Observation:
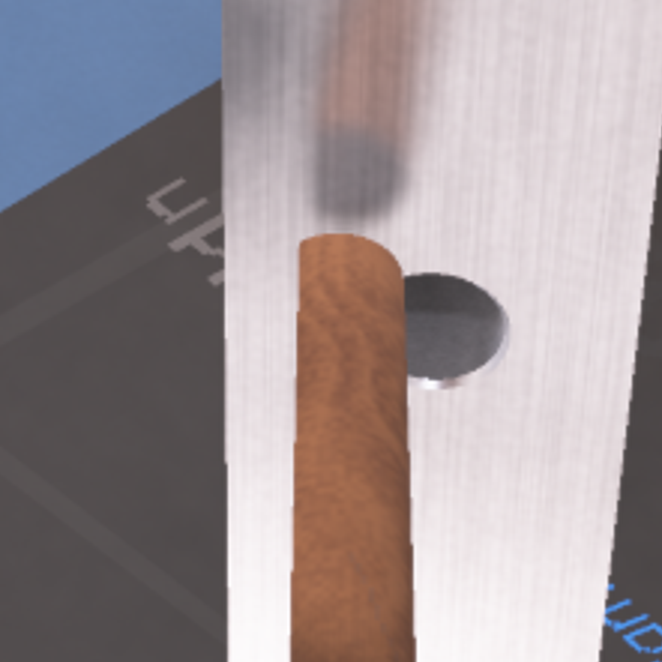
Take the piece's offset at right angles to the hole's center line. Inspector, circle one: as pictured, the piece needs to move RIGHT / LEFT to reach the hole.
Right
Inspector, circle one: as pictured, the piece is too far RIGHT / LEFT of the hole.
Left
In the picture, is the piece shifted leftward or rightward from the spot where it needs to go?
It's shifted leftward.
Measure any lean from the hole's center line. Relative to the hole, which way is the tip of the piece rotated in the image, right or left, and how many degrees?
Left, 3.7 degrees
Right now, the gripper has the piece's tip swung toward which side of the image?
Left
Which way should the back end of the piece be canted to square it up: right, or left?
It should be canted left.
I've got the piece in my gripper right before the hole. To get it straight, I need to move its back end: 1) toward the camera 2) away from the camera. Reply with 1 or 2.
1
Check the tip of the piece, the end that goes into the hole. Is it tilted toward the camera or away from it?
Toward the camera
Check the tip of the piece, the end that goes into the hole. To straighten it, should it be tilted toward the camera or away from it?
Away from it
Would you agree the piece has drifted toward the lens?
Yes
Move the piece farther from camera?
Yes
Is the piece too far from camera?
No
